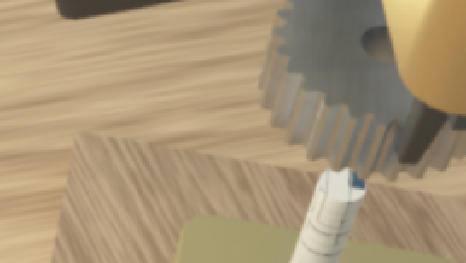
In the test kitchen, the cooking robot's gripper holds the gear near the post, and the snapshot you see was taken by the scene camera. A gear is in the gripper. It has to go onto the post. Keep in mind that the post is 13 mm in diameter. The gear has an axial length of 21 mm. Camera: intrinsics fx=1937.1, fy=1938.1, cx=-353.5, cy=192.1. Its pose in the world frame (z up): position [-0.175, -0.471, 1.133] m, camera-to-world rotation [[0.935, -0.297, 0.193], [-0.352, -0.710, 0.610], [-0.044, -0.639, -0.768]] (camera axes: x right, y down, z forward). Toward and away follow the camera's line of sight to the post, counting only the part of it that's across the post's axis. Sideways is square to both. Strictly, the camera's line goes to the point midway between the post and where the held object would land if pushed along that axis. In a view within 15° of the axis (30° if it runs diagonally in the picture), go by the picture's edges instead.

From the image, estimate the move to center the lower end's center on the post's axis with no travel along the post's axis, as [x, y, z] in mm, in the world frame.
[1.2, -0.6, 0.0]
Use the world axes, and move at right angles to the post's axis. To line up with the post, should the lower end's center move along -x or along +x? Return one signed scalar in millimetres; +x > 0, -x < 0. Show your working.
Move right ≈ 1.3 mm, along [0.68, -0.74, 0.00]
Move farther from the camera ≈ 0.5 mm, along [0.74, 0.68, 0.00]
x: 1.3 × 0.68 + 0.5 × 0.74 = 1.3 mm
Answer: 1.3
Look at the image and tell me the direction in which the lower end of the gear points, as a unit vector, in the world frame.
[0.00, 0.00, -1.00]
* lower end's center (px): (368, 99)
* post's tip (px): (342, 184)
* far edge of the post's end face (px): (348, 168)
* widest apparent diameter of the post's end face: 48 px
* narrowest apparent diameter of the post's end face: 33 px
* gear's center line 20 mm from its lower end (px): (386, 48)
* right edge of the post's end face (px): (365, 191)
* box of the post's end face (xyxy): [319, 167, 366, 201]
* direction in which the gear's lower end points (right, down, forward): [0.04, 0.64, 0.77]
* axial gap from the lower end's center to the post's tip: 36.1 mm
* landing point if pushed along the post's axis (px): (337, 184)
